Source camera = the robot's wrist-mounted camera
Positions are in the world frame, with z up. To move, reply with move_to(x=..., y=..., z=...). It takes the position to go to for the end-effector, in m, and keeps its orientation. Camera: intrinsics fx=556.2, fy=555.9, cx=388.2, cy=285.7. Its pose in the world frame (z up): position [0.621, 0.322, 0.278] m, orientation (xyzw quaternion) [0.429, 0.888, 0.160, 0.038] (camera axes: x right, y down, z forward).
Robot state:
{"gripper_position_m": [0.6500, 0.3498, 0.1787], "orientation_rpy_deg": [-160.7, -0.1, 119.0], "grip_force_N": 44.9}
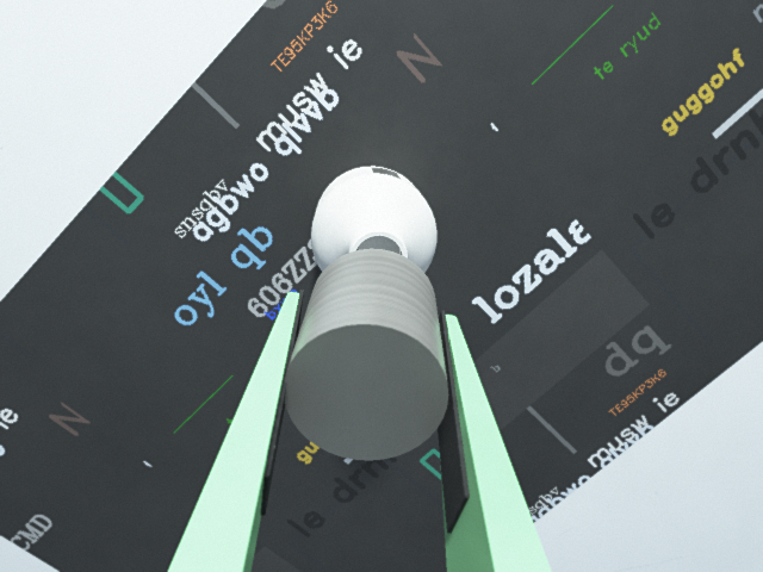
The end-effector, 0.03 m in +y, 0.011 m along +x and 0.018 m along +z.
move_to(x=0.6610, y=0.3798, z=0.1967)
